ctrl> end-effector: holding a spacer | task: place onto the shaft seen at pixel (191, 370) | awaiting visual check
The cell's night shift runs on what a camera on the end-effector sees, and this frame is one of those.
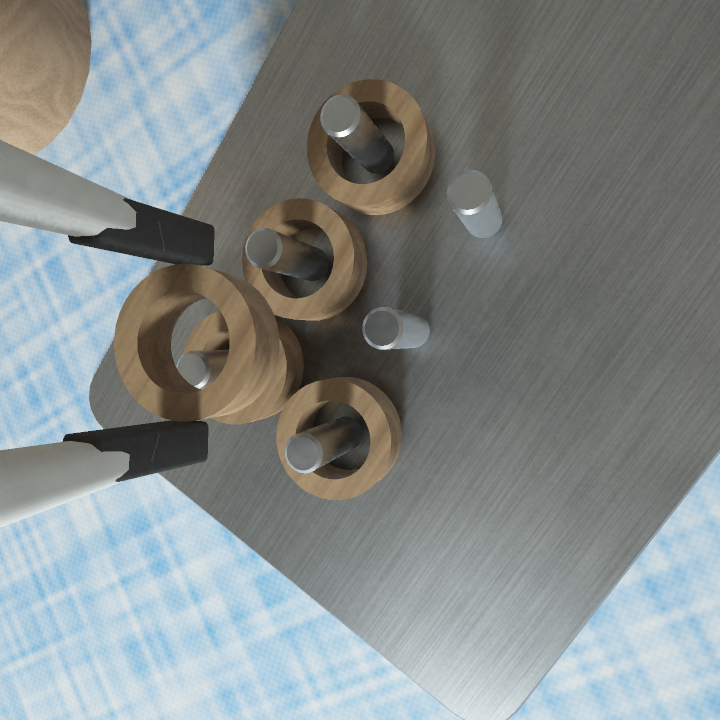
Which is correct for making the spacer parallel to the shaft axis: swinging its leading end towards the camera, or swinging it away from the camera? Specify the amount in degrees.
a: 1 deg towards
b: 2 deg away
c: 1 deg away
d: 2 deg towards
d
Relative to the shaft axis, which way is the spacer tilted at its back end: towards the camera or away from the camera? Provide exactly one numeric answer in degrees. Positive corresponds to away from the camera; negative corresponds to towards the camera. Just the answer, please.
-2
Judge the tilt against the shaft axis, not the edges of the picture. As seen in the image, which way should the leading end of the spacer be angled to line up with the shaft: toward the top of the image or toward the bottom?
top
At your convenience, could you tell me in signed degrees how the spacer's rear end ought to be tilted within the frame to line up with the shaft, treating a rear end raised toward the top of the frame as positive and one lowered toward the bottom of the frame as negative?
-2°
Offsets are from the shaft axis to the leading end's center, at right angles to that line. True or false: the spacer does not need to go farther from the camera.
False
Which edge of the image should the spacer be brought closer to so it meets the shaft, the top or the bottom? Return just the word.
bottom
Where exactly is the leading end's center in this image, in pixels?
(212, 344)
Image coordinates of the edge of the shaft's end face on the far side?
(177, 370)
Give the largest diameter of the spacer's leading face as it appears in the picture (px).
144 px
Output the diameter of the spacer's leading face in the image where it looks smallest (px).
130 px
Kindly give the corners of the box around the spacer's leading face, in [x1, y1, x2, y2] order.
[149, 272, 280, 416]
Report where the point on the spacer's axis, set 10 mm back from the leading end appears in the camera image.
(187, 342)
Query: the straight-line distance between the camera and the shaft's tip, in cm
14.7 cm
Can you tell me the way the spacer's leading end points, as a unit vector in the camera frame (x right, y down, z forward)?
[0.25, 0.00, 0.97]
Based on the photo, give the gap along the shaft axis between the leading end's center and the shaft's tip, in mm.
9.6 mm
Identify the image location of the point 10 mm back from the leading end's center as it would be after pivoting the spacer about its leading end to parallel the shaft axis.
(186, 344)
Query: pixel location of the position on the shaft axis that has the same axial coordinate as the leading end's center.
(166, 372)
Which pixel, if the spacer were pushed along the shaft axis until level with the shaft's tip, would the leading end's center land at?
(235, 344)
